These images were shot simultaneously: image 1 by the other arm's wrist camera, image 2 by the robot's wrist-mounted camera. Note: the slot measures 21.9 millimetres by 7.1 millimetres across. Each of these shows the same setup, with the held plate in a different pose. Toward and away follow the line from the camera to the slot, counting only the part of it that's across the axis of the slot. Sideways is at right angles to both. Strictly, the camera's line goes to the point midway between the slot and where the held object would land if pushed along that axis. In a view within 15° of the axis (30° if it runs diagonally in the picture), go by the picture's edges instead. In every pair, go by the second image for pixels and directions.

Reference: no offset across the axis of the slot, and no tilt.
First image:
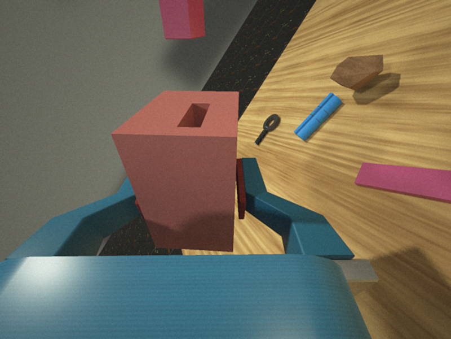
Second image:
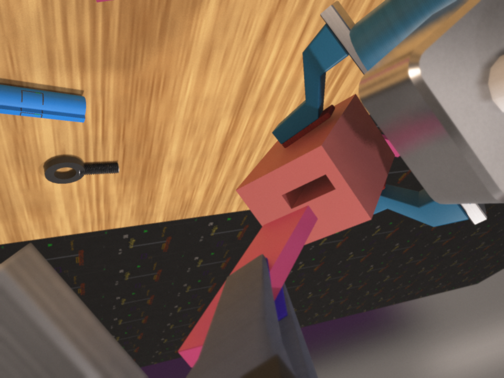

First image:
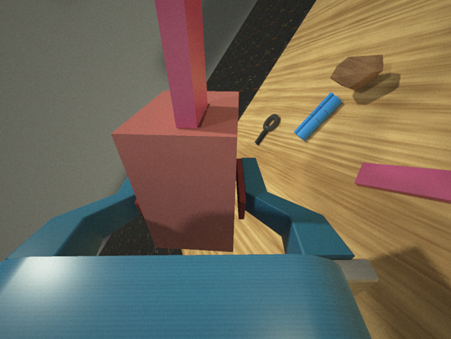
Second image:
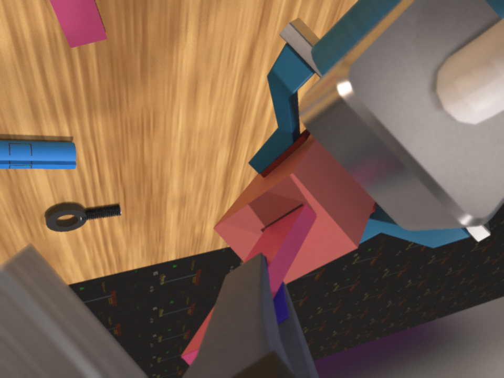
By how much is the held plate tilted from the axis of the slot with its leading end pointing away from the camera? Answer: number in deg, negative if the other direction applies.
0

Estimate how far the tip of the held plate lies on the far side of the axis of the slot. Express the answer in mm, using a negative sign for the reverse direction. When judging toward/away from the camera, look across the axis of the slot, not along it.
-2

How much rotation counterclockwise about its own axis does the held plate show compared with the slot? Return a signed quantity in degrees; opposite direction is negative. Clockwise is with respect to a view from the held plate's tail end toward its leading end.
0

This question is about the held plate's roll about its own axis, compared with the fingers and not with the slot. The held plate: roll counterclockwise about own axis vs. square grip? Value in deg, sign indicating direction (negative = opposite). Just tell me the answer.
7

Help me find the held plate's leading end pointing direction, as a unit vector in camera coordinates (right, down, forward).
[0.39, -0.49, 0.78]

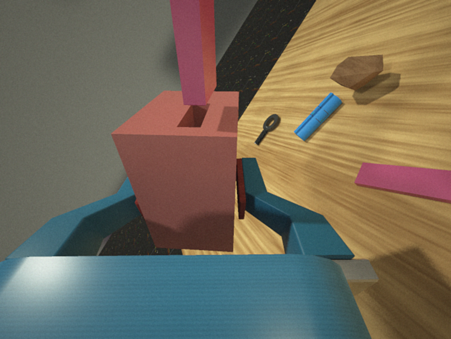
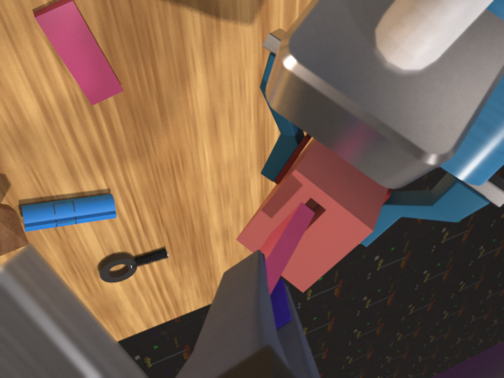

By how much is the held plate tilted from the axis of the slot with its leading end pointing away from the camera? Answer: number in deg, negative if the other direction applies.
0

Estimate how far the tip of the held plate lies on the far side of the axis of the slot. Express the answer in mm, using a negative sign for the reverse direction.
-2

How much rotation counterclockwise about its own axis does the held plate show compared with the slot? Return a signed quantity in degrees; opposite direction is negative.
-2

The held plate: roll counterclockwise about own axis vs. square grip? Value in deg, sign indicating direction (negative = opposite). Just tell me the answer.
18

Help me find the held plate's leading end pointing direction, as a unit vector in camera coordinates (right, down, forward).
[0.39, -0.49, 0.78]

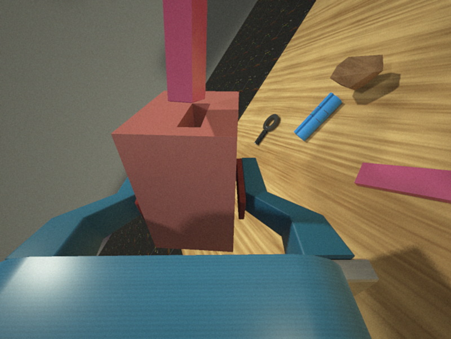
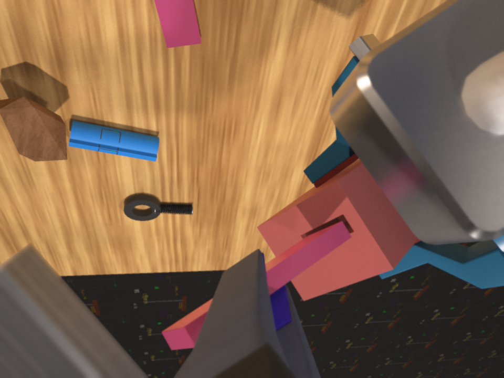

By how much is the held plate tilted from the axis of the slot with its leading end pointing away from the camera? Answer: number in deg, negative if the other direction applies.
-13

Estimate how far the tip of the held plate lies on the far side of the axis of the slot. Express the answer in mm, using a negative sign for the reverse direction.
-5

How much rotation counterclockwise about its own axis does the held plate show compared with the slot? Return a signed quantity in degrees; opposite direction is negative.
0

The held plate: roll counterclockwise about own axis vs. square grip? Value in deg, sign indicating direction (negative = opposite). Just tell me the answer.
10

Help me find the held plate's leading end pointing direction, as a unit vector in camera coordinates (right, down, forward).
[0.75, -0.40, 0.53]

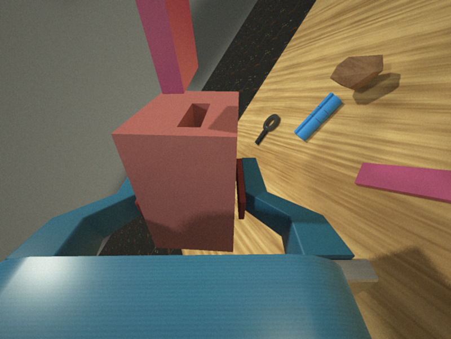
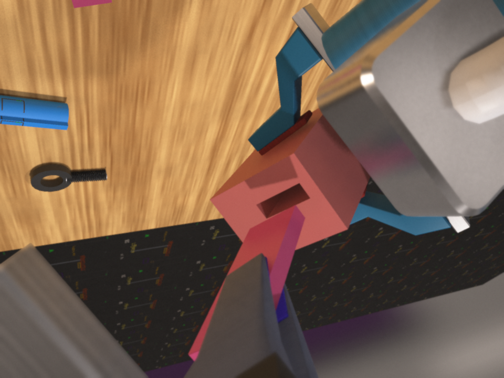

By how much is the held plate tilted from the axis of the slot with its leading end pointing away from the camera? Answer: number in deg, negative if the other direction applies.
7

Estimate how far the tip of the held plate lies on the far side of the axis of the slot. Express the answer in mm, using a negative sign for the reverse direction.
1

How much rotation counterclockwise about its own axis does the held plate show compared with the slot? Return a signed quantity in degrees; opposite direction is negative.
-1

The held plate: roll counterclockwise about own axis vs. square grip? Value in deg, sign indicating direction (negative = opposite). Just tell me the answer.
0

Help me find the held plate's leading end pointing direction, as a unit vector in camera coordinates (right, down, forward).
[0.26, -0.46, 0.85]

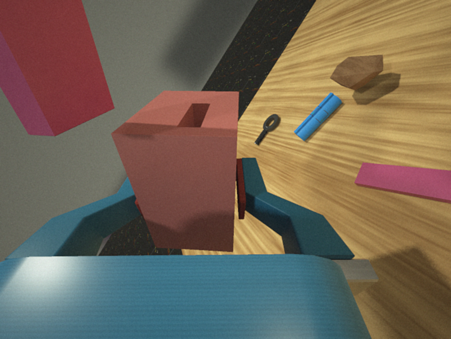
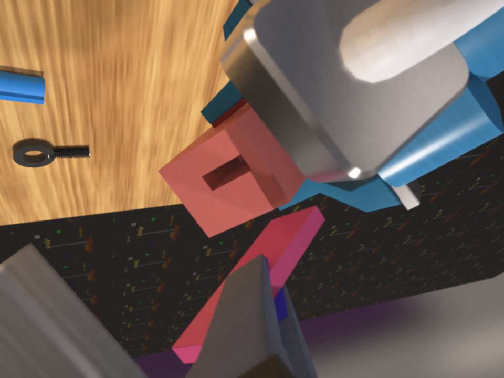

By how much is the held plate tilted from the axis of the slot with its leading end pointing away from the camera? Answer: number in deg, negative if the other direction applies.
-3

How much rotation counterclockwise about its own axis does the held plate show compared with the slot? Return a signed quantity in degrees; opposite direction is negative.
-2

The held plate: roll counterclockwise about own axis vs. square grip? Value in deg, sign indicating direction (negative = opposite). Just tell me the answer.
-2

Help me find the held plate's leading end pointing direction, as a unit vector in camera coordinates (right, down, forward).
[0.47, -0.51, 0.72]
